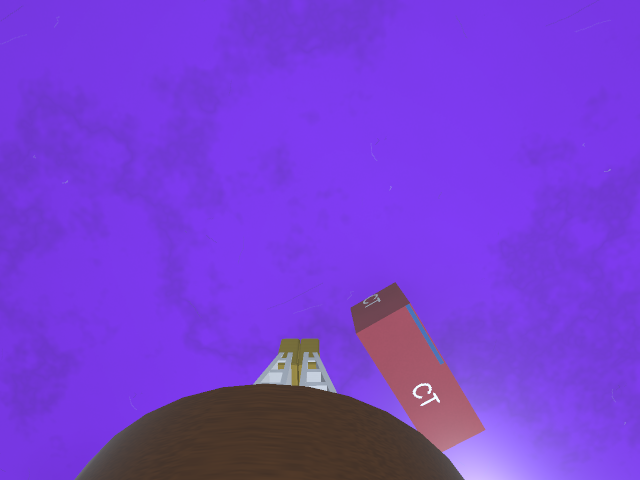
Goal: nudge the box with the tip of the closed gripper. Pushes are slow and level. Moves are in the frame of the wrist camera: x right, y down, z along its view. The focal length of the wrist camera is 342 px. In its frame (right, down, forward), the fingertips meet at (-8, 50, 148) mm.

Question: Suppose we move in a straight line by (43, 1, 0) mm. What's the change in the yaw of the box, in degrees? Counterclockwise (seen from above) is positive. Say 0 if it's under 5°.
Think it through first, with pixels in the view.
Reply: The push goes from (300, 354) to (400, 356).
In the view, it goes mostly right.
The center of mass is at (413, 364). Projected to the push's height, it's at (415, 368).
The push's line passes above the center of mass.
Pushing right, above the center of mass, turns it clockwise.
Answer: -30

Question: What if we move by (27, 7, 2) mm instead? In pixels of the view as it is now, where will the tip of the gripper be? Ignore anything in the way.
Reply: (361, 368)
